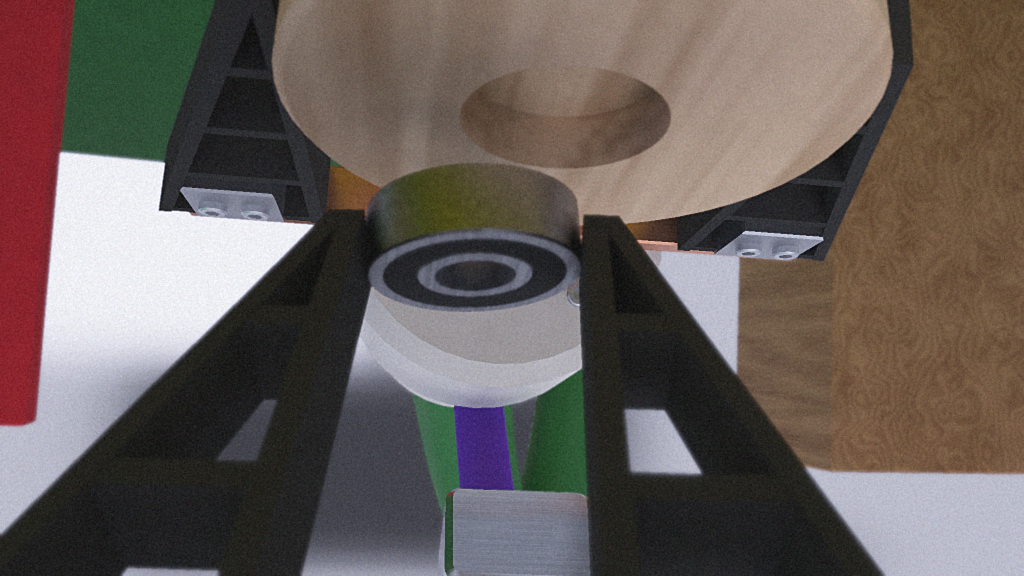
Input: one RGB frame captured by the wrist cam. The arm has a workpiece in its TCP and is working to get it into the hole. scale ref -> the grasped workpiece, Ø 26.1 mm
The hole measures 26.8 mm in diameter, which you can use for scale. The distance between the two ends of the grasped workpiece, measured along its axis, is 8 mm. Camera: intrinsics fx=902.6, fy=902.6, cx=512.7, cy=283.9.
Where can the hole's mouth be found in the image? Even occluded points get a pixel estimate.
(564, 122)
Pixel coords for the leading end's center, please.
(472, 214)
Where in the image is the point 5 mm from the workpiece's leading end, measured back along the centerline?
(474, 251)
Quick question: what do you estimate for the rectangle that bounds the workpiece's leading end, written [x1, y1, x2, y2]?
[367, 163, 577, 255]
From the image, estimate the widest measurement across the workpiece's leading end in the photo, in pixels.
210
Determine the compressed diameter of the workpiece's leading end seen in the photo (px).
92
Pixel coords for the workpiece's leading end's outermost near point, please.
(468, 163)
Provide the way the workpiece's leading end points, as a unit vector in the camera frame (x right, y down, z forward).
[-0.05, -0.93, 0.36]
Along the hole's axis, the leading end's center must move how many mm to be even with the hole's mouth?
12.7 mm
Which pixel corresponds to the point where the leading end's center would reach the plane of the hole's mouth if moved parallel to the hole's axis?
(477, 122)
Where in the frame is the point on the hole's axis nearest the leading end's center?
(563, 214)
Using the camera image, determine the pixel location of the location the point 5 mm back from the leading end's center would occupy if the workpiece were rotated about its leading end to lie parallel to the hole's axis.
(471, 252)
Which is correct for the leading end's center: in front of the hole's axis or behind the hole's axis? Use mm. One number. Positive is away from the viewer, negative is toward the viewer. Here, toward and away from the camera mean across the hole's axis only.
+0.7
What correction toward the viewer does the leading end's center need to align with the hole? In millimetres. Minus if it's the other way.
+0.7
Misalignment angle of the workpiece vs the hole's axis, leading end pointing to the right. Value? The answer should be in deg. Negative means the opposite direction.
-5
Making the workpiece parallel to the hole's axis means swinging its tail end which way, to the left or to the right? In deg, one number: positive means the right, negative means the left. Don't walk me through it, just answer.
-5
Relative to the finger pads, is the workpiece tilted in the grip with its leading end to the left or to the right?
Left
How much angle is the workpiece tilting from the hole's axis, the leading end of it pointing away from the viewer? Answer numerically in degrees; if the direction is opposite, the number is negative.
+3
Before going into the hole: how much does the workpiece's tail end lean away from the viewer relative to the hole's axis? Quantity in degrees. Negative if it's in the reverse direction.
-3
